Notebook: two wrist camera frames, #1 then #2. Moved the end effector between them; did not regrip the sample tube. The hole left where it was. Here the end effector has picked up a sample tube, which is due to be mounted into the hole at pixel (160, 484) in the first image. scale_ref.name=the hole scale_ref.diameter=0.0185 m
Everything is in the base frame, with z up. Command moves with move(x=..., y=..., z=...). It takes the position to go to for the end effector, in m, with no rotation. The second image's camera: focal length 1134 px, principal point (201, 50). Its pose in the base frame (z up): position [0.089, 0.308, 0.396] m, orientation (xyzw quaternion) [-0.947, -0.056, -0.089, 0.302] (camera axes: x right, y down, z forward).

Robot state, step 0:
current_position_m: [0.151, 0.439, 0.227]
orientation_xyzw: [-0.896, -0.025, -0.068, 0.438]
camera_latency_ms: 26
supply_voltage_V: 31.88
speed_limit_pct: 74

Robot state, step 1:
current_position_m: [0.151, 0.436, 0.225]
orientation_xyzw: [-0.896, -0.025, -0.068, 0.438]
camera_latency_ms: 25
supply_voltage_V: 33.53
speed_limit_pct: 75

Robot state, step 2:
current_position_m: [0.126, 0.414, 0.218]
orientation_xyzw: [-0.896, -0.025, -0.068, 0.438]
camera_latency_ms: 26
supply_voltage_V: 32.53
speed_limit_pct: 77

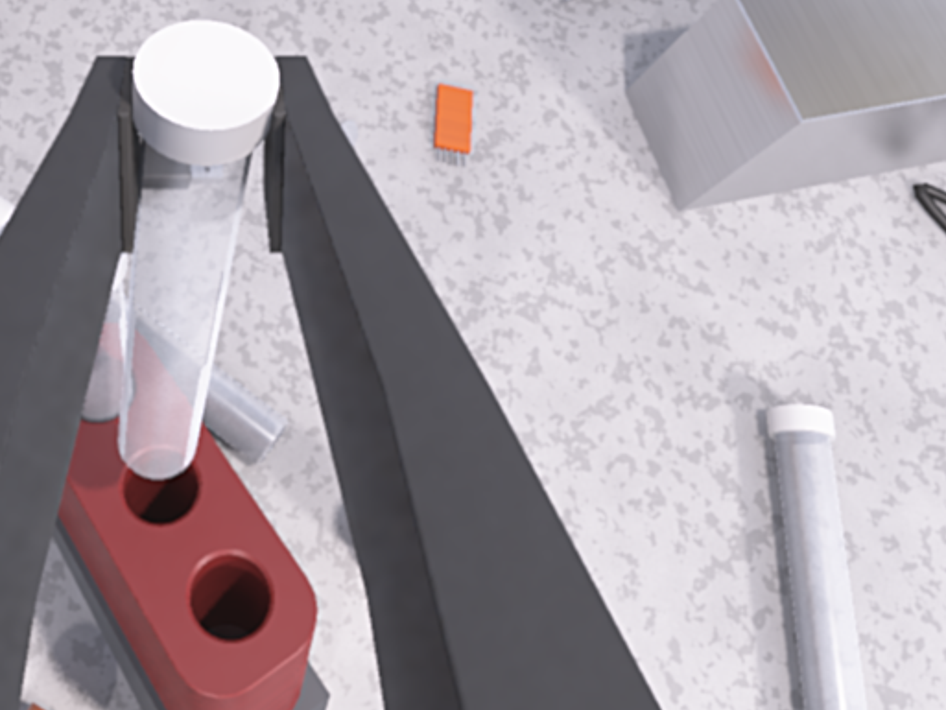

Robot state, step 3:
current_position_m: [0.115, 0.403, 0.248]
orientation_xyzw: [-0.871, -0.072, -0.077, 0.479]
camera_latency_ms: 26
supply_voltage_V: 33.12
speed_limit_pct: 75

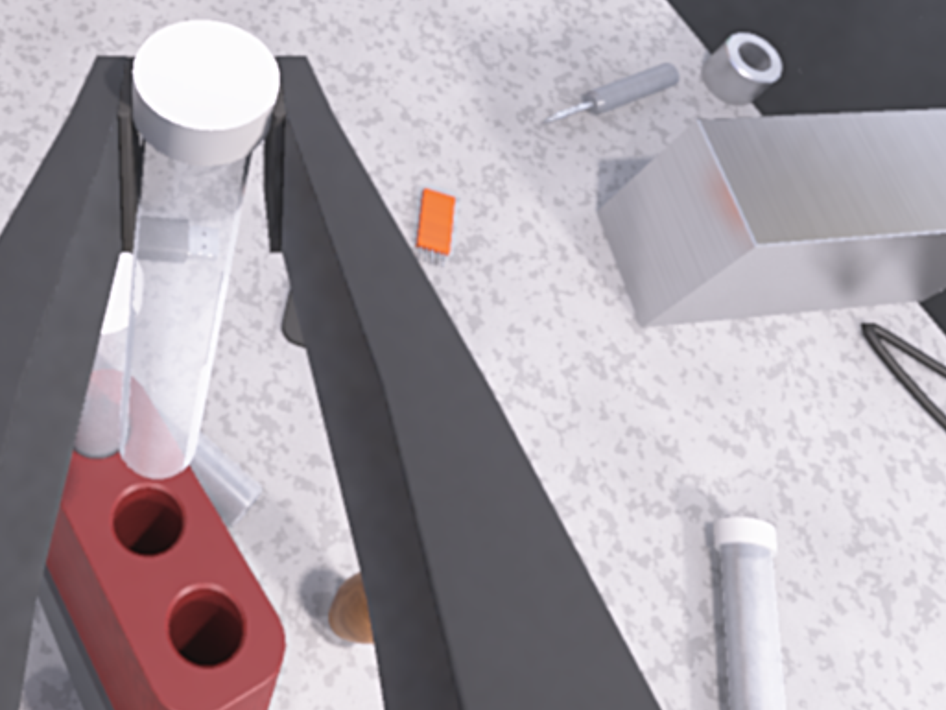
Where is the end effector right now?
[0.115, 0.403, 0.248]
